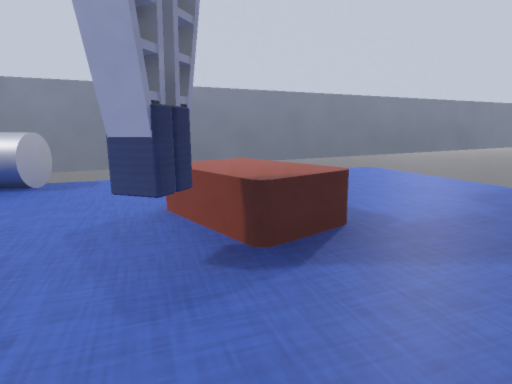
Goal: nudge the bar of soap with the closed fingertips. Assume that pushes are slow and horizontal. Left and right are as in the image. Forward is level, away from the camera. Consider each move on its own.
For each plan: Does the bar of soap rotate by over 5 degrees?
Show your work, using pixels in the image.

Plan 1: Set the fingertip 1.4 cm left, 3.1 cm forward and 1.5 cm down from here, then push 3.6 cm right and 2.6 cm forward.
Center of mass: [248, 190]
Path: [146, 213] to [237, 199]
The line of the push goes through the center of mass.
That leaves almost no lever to turn it.
Answer: No.

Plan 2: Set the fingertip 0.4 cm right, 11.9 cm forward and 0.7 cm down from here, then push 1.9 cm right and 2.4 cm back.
Center of mass: [248, 190]
Path: [215, 169] to [243, 173]
Looking along the push, its line passes 1.8 cm left of the center of mass.
Pushing on the left turns it clockwise.
Answer: Yes.
